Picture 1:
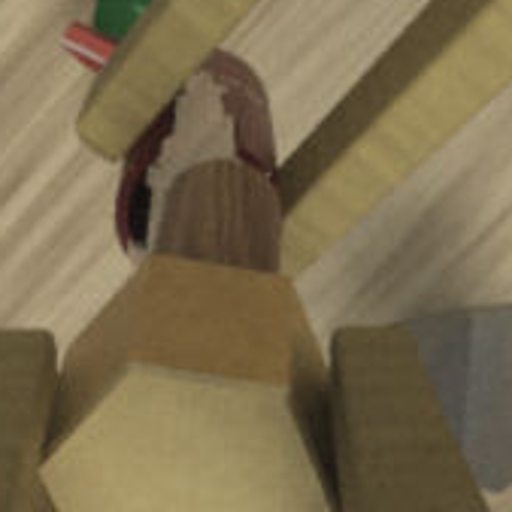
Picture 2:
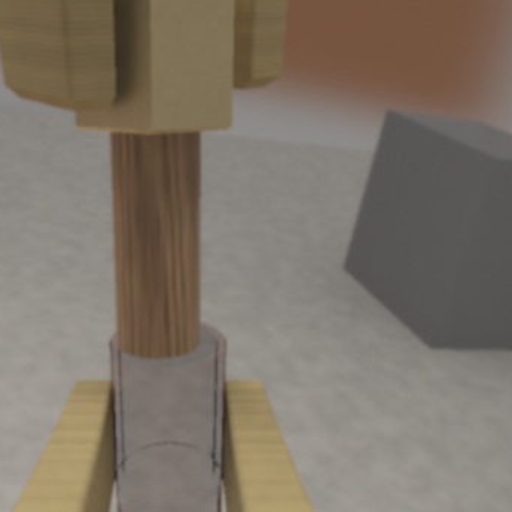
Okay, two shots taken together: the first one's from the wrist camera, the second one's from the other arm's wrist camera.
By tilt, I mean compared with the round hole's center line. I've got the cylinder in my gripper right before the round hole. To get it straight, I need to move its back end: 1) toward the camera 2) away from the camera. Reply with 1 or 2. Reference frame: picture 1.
1

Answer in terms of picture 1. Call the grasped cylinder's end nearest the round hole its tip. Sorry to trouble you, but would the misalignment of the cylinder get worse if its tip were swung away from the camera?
No

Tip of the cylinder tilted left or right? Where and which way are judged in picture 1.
Right

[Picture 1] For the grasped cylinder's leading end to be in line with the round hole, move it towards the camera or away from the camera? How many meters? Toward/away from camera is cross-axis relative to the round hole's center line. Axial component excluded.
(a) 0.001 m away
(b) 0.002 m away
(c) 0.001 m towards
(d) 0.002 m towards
a
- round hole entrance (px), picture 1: (198, 216)
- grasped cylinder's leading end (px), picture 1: (221, 213)
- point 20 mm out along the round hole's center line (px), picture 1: (197, 292)
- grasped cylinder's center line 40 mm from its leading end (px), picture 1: (195, 423)
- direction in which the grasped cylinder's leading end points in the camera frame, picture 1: [0.06, -0.38, 0.92]
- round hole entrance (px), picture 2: (168, 342)
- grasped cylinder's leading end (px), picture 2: (158, 342)
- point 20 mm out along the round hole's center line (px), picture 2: (166, 214)
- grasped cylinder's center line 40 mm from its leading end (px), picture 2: (154, 57)
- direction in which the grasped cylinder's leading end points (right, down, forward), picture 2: [0.00, 0.95, 0.31]
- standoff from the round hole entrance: 0.001 m
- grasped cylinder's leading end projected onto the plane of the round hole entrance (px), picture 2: (158, 348)
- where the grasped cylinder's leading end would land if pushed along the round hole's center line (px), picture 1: (221, 210)

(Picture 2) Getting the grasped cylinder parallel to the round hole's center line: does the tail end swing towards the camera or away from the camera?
towards

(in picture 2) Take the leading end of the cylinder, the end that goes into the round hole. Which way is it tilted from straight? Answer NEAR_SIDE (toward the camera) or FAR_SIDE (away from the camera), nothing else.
NEAR_SIDE
